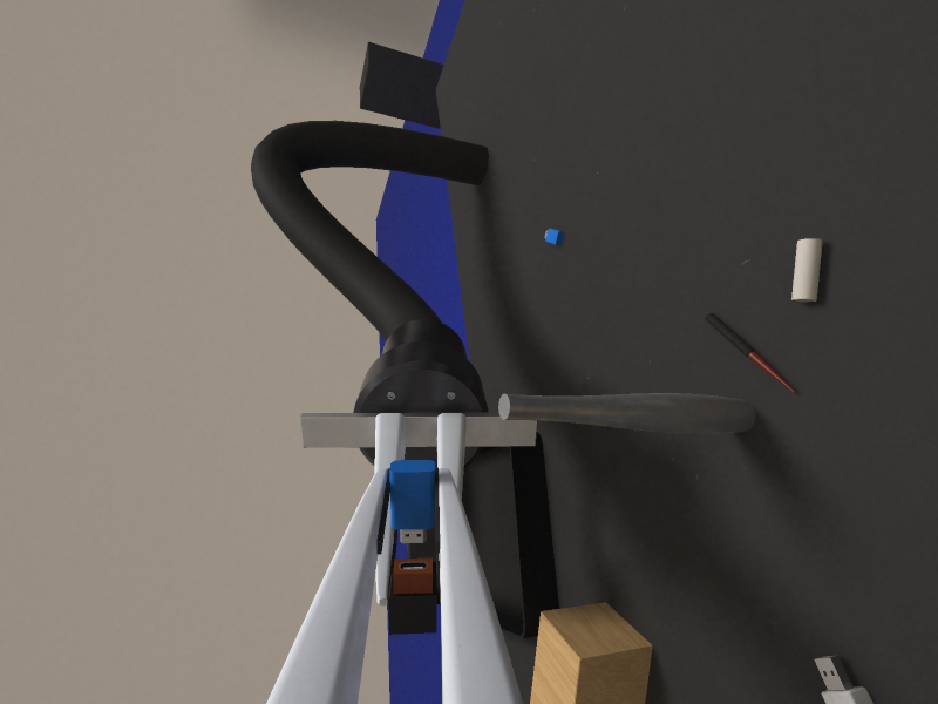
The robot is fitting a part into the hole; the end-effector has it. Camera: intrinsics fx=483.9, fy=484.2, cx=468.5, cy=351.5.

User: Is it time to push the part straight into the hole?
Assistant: Yes. It's lined up and straight, so slide it straight in.
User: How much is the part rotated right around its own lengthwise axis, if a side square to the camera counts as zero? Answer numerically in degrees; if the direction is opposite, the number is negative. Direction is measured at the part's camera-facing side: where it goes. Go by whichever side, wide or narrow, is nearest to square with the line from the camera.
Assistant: -2
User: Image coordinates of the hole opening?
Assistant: (413,565)
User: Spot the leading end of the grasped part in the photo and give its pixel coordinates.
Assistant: (413,541)
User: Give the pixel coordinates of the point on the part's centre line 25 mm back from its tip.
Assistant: (412,474)
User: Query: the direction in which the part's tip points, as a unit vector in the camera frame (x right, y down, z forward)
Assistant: [-0.03, 0.95, 0.31]
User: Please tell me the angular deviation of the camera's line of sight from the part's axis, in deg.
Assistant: 50°
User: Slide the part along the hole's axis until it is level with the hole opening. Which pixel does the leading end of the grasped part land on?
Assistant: (413,565)
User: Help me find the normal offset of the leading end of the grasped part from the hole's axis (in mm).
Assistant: 0.0 mm
